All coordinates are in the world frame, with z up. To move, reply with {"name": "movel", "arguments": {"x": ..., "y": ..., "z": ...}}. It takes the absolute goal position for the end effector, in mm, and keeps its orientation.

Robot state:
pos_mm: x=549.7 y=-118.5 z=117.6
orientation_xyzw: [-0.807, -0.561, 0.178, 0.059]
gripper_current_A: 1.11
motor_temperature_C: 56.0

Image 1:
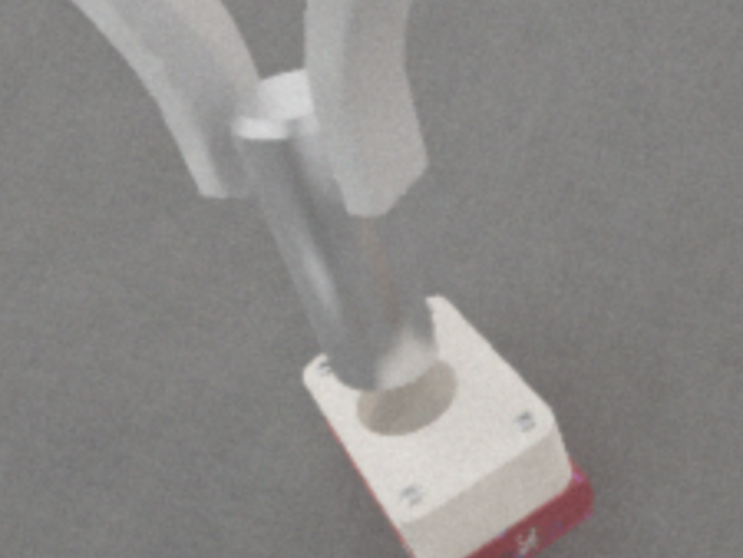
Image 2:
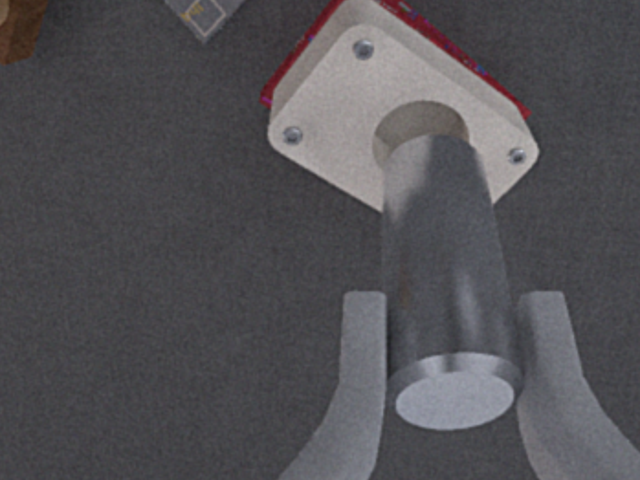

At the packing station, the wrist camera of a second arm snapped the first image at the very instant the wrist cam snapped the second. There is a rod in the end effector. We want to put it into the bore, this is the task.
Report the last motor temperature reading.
56.0 C
